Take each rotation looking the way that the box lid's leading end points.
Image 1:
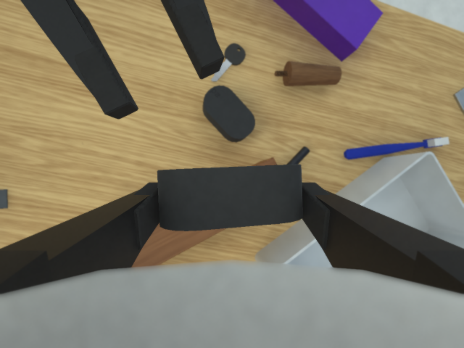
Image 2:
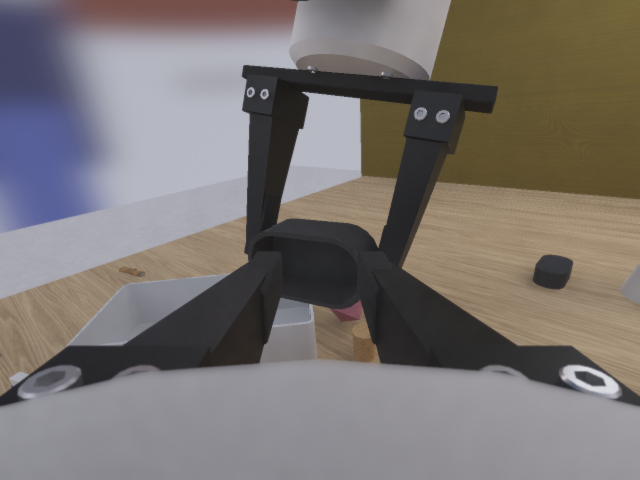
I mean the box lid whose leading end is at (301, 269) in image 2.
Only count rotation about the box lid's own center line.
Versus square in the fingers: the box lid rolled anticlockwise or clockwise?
Clockwise
